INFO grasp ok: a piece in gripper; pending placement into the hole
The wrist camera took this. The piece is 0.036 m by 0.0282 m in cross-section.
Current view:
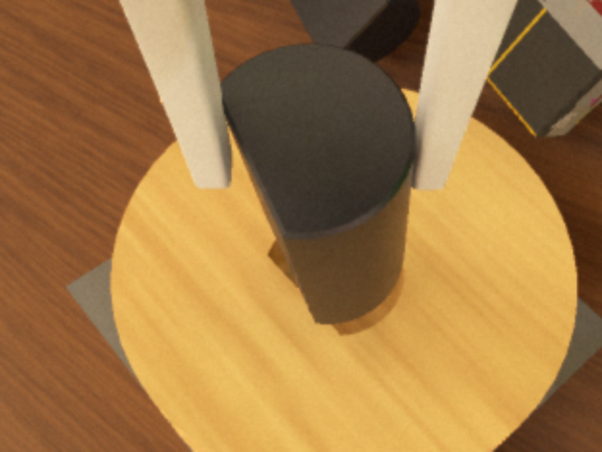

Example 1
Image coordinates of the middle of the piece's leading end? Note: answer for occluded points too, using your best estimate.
(329, 252)
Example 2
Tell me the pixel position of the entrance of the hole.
(334, 271)
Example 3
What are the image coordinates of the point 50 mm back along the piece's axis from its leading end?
(307, 145)
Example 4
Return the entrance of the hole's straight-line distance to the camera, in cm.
16.9 cm
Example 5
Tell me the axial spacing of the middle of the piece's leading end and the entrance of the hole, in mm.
13.8 mm
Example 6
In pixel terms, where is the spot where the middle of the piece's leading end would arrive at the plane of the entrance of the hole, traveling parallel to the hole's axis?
(328, 279)
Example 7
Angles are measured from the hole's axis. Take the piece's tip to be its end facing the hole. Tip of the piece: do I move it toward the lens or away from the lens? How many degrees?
Toward the lens, 9°
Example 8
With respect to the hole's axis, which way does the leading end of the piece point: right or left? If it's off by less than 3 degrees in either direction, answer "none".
right
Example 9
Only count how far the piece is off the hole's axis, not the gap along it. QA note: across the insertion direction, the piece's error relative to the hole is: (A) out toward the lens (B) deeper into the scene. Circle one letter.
A
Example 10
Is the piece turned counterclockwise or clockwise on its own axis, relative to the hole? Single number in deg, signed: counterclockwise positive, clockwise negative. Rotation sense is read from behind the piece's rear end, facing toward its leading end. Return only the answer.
-16
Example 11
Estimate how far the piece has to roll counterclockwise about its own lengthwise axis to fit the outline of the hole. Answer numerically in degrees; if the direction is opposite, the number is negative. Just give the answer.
16
